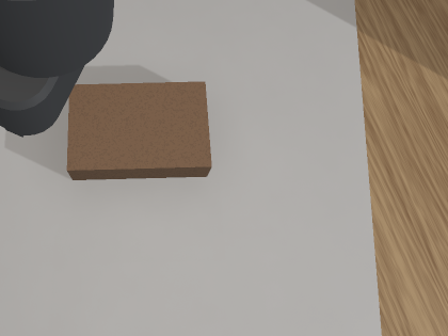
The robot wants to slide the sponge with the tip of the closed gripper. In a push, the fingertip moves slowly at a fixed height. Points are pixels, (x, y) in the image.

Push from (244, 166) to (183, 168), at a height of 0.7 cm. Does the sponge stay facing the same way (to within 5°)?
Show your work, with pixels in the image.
In the image, it goes mostly left.
The center of mass is at (138, 131).
The push's line passes below the center of mass.
Pushing left, below the center of mass, turns it clockwise.
Answer: No
